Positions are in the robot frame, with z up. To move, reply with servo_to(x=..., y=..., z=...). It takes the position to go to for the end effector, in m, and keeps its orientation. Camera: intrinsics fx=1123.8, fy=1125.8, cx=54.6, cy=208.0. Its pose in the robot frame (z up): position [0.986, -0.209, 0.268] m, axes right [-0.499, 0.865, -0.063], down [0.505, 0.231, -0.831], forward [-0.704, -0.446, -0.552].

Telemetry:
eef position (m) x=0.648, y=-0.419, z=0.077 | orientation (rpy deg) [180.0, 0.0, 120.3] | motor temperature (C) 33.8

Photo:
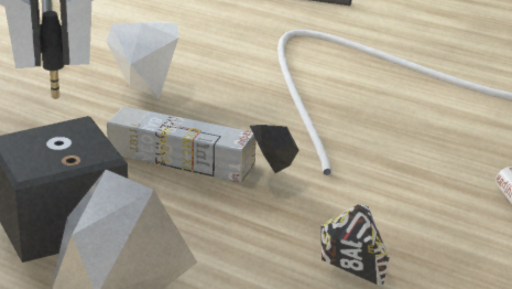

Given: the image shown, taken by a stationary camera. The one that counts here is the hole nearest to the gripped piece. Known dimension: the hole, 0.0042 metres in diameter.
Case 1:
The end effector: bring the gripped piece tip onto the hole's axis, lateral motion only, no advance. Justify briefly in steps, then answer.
Now at x=0.648, y=-0.419, z=0.077
Move by x=0.002, y=0.001, z=0.000
x: 0.648 + 0.002 = 0.650
y: -0.419 + 0.001 = -0.418
z: 0.077 + 0.000 = 0.077
Answer: servo_to(x=0.650, y=-0.418, z=0.077)
